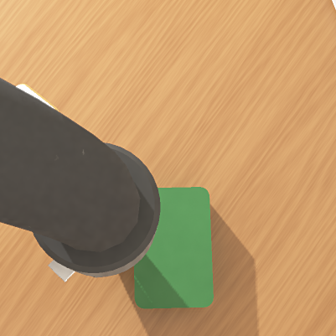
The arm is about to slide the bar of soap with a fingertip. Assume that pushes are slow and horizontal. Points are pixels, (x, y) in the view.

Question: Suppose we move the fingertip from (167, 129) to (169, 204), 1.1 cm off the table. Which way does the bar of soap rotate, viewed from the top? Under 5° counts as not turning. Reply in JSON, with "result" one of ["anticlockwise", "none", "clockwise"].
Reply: {"result": "none"}

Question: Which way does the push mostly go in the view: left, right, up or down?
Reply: down
